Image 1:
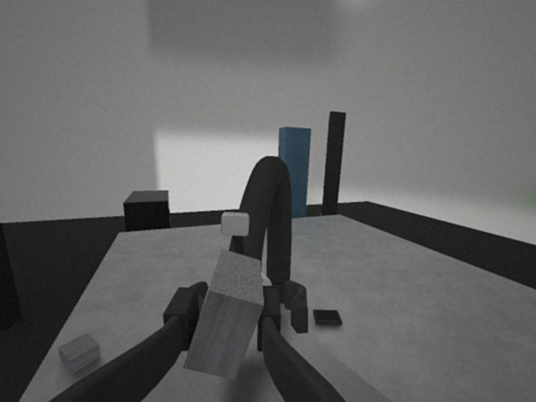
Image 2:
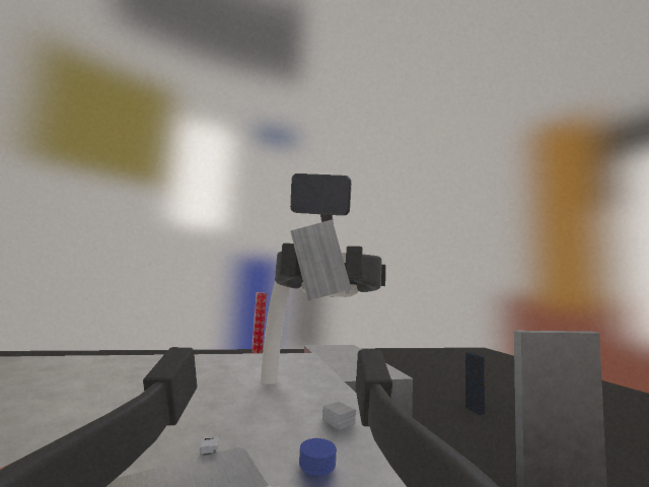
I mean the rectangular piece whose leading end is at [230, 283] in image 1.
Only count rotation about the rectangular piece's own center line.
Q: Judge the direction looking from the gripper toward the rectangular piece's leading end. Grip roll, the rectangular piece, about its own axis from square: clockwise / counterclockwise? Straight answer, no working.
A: Clockwise
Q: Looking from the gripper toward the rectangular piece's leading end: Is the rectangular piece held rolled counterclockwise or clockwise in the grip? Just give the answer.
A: Clockwise
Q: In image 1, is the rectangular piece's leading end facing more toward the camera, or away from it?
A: Away
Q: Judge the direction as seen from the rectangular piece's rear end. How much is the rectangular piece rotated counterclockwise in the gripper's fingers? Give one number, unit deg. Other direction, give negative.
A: -18.0
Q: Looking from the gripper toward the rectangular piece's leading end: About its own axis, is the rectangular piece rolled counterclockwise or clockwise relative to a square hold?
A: Clockwise
